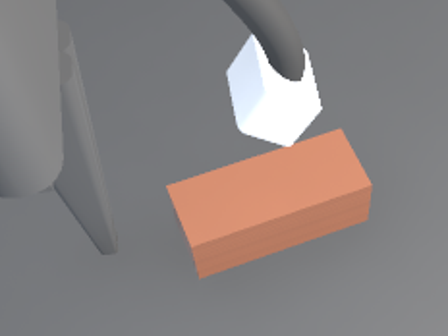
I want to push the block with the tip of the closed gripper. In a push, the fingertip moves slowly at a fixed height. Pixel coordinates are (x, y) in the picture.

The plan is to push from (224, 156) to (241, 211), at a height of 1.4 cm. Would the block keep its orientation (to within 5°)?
No

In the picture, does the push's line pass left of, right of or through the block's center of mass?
Left of it

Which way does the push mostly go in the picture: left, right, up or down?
down
